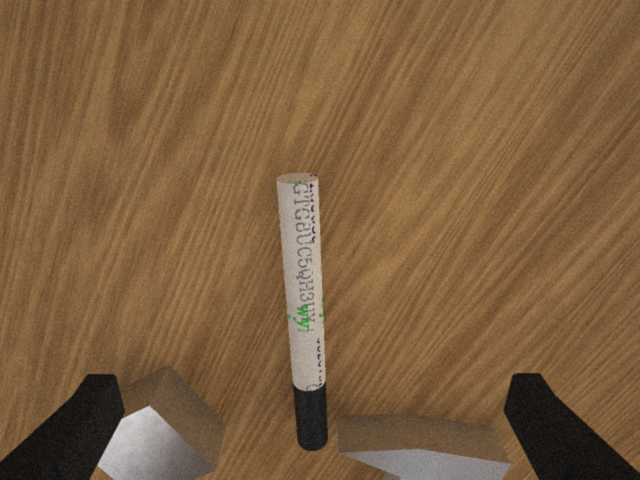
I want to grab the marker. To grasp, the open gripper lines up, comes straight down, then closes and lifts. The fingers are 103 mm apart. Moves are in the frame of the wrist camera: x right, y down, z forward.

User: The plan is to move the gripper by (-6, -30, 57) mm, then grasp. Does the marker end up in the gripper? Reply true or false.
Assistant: false

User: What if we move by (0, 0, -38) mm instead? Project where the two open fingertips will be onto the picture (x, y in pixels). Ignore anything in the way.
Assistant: (16, 475) and (603, 473)
